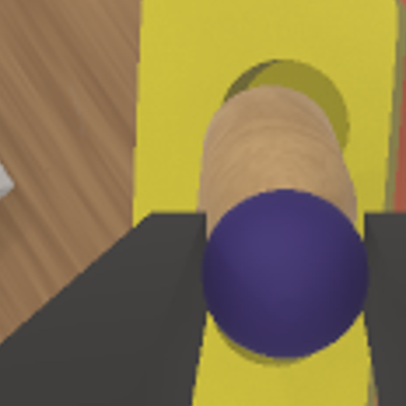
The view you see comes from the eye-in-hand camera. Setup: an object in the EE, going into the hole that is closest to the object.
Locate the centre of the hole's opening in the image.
[283, 125]

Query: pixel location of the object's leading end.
[269, 149]

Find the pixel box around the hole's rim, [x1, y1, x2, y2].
[218, 59, 349, 191]

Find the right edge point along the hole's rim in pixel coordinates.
[349, 126]

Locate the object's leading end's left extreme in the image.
[206, 152]

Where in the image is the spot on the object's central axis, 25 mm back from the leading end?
[275, 198]

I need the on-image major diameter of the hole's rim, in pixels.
132 px

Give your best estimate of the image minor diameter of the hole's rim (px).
129 px

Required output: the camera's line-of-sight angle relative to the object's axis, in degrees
16°

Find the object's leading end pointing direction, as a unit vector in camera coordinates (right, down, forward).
[-0.05, -0.39, 0.92]

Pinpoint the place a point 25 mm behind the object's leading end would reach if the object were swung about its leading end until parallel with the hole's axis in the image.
[235, 168]

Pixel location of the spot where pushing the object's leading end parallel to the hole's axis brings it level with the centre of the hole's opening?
[282, 142]

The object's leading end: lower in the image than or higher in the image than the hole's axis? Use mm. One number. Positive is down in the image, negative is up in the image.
3.0

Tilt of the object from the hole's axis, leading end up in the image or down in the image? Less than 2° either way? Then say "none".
up

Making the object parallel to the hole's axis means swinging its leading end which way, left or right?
right
